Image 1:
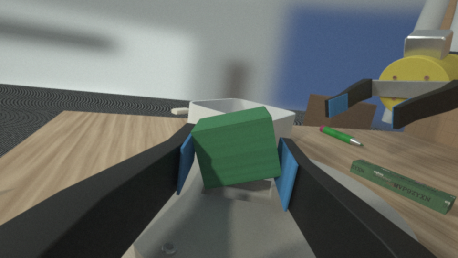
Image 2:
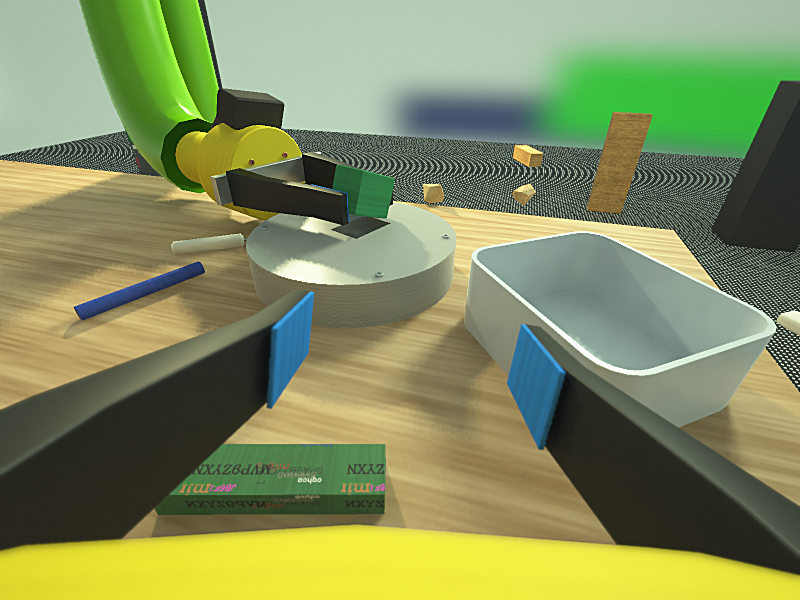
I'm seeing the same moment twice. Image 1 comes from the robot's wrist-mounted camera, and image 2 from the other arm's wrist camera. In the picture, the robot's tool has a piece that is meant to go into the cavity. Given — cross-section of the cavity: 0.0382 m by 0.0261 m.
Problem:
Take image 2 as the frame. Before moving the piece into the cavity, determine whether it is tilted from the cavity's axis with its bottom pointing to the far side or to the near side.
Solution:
near side

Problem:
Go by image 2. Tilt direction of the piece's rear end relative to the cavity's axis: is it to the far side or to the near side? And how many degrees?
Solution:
far side, 15°

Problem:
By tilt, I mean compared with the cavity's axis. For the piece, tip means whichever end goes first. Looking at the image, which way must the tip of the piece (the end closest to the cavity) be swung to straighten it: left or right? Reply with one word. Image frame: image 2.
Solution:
right

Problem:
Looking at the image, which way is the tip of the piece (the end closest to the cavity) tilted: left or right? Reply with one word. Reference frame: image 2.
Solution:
left

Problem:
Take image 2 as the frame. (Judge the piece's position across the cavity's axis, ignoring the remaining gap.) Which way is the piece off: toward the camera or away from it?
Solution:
Away from the camera, 1.3 mm.

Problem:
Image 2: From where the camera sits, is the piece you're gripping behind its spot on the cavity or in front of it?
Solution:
Behind
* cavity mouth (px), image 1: (239, 186)
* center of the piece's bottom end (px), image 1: (242, 172)
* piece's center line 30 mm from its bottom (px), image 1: (230, 117)
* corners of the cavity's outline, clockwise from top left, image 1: (208, 170), (271, 181), (277, 206), (200, 193)
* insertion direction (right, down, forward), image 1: [-0.15, 0.96, 0.26]
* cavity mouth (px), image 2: (361, 226)
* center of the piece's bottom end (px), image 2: (358, 213)
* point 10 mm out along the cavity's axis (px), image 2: (360, 213)
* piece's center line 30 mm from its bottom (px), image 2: (366, 171)
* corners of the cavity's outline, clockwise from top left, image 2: (330, 229), (365, 215), (391, 223), (356, 239)
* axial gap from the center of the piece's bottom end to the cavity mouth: 9.6 mm
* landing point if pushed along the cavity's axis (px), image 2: (359, 225)
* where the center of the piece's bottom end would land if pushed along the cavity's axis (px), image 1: (239, 188)
